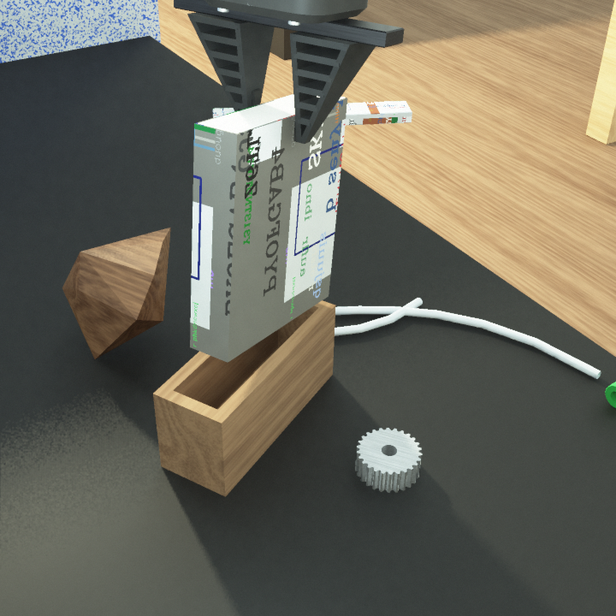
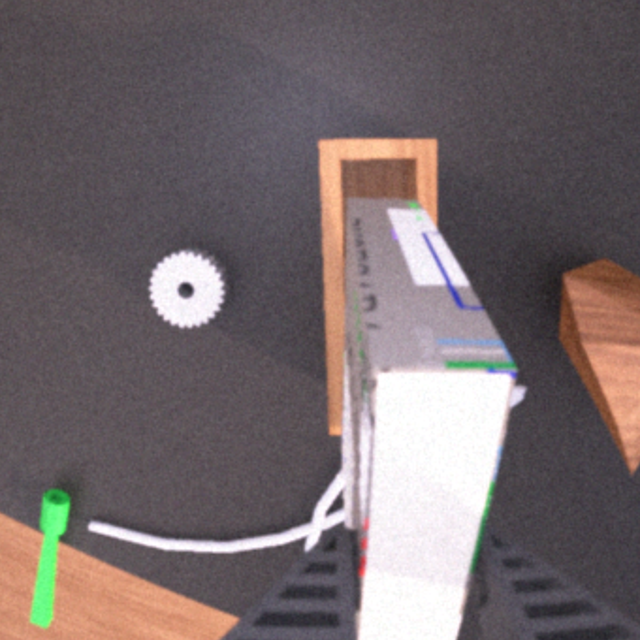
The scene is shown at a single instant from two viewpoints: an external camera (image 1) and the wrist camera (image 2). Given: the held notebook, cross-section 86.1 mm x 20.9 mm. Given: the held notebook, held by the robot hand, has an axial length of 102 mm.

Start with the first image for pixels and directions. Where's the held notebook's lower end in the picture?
[263, 320]
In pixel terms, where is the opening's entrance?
[250, 346]
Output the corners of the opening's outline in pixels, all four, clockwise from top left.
[172, 390], [277, 293], [318, 307], [217, 409]
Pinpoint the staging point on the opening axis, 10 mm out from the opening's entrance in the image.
[250, 329]
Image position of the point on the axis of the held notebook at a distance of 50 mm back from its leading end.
[269, 222]
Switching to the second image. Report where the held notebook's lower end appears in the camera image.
[377, 330]
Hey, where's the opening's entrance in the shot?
[380, 294]
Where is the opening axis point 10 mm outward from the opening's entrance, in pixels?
[382, 301]
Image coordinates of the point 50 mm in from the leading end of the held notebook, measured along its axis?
[392, 417]
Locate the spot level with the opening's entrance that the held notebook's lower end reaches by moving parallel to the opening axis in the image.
[375, 321]
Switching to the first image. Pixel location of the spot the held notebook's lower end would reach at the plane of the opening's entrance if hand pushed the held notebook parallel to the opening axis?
[264, 337]
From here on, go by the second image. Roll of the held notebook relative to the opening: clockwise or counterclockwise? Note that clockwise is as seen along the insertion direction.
clockwise
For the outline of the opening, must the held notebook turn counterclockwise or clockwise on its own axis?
counterclockwise
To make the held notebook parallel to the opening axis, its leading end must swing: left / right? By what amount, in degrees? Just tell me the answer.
right, 2°
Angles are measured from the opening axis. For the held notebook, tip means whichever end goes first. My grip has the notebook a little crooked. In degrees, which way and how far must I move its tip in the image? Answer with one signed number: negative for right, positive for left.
-2°
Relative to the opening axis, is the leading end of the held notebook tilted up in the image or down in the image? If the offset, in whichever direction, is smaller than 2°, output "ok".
up
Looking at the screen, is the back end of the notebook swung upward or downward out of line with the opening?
downward
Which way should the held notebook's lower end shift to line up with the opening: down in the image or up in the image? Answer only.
up
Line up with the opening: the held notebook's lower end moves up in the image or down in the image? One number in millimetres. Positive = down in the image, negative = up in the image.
-9
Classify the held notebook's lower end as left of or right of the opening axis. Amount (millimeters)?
left, 1 mm
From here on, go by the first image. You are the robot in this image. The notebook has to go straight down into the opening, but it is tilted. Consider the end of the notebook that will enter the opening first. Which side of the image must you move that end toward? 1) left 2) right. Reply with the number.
2
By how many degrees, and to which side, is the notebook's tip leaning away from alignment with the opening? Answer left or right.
4 degrees, left
